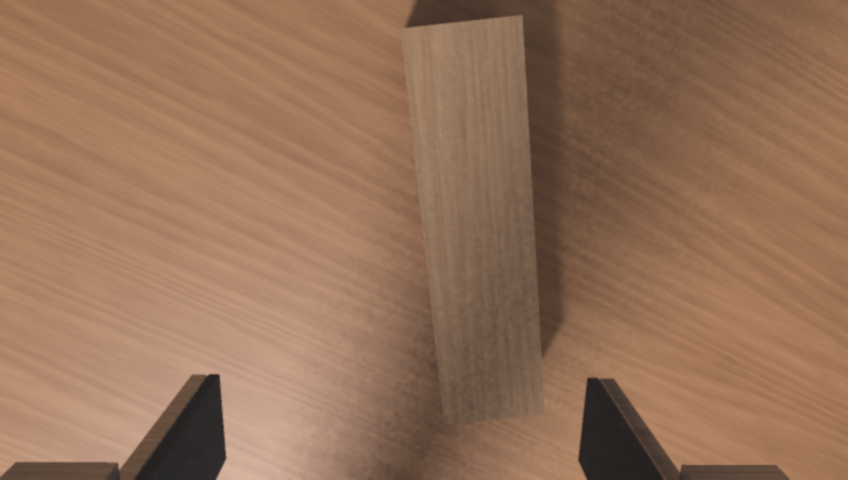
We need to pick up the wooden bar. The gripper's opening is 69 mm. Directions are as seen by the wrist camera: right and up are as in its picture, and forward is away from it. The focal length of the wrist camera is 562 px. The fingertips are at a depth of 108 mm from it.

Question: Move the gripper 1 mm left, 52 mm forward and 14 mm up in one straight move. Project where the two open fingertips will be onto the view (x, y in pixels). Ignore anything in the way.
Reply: (284, 309) and (526, 312)

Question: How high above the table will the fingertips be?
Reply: 50 mm

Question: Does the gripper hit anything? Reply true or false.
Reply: false

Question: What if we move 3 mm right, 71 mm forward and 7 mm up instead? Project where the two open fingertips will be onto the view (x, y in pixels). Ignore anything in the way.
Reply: (314, 325) and (530, 327)
